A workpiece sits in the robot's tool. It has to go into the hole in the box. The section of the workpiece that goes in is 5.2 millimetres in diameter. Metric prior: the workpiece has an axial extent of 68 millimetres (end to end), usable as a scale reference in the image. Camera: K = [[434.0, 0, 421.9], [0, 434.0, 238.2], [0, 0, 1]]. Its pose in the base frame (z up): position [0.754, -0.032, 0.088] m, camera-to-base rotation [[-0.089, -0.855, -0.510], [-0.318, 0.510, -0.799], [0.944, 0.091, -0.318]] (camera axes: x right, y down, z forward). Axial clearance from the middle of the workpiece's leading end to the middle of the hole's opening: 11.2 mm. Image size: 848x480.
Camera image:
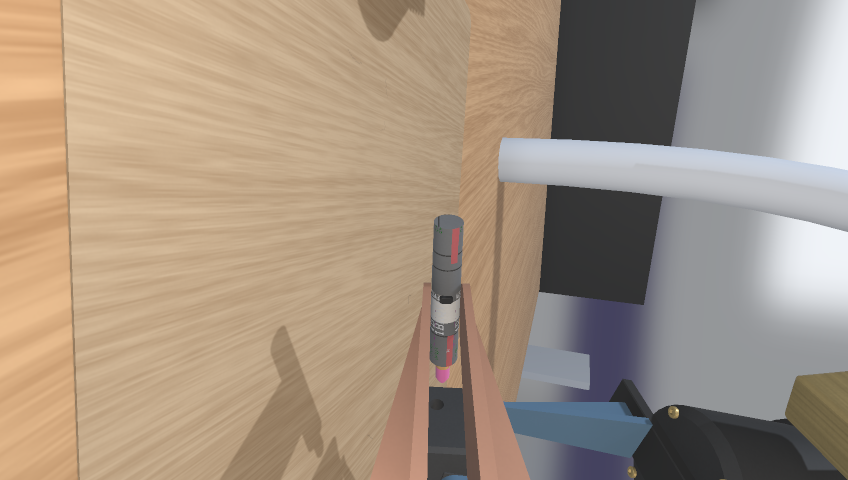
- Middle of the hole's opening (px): (436, 404)
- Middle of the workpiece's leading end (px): (442, 380)
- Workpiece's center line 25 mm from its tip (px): (444, 330)
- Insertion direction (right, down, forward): [-0.01, 0.91, 0.41]
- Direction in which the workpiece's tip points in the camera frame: [-0.01, 0.85, 0.53]
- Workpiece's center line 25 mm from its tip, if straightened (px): (444, 324)
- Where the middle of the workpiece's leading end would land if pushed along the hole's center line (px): (441, 402)

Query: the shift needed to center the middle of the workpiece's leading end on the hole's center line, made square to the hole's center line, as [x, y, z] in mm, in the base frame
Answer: [0.3, 1.4, -1.4]

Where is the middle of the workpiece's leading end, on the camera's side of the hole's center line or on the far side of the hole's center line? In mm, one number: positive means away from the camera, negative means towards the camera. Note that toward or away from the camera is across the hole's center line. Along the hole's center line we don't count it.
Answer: 1.0

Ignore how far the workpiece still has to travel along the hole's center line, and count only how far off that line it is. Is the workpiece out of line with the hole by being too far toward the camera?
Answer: No

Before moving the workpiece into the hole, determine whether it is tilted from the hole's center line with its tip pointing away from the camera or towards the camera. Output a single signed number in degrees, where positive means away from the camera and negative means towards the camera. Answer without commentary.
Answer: 7

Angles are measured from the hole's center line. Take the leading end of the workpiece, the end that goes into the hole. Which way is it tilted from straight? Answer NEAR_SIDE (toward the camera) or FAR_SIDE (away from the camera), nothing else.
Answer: FAR_SIDE

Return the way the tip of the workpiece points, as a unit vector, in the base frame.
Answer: [-1.00, 0.01, -0.09]
